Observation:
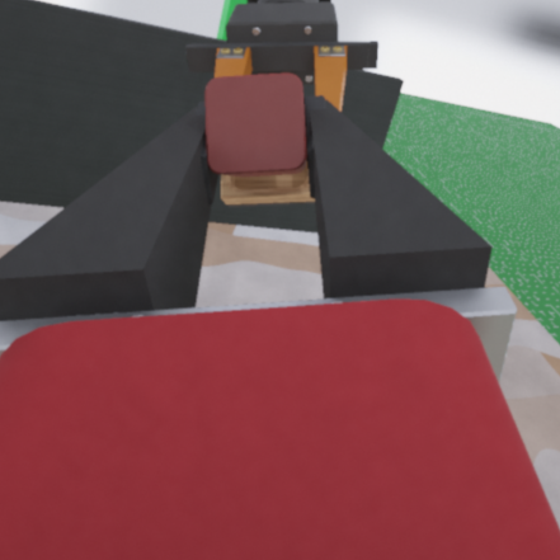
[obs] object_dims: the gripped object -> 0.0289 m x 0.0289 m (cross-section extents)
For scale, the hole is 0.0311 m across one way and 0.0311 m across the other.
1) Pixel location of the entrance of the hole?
(268, 149)
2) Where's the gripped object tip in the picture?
(267, 138)
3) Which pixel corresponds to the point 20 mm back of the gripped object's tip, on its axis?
(263, 132)
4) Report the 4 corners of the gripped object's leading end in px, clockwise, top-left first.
(231, 105), (301, 101), (305, 171), (233, 176)
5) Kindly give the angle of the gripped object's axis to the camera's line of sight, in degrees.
7
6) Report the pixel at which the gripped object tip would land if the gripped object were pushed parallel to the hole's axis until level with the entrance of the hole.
(269, 144)
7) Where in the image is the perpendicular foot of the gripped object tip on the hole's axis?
(266, 143)
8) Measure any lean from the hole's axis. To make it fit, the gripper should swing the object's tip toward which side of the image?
Left
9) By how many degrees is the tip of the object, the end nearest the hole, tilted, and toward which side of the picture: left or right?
3° to the right
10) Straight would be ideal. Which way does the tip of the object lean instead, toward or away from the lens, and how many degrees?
Away from the lens, 11°
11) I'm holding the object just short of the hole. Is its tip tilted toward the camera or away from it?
Away from the camera.
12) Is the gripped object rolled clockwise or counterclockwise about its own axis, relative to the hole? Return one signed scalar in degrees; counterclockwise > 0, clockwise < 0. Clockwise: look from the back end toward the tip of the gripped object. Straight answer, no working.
1
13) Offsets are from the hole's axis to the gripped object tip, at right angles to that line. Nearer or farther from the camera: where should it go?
nearer
